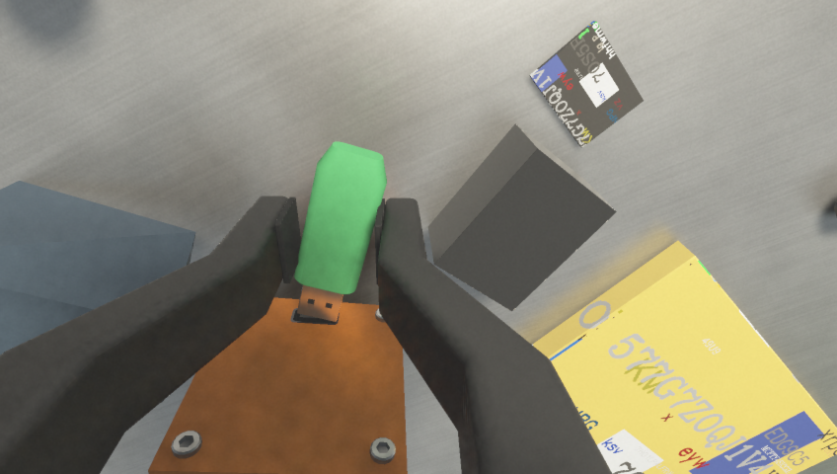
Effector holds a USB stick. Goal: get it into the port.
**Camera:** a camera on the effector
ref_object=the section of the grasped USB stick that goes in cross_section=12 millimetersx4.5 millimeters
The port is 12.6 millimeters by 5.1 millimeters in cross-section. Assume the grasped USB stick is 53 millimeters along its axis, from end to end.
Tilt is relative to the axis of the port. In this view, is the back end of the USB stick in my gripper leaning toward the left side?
No

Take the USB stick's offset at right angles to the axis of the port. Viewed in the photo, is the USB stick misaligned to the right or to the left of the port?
Right

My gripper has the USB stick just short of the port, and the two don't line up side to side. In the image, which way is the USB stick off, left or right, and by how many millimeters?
Right, 1 mm
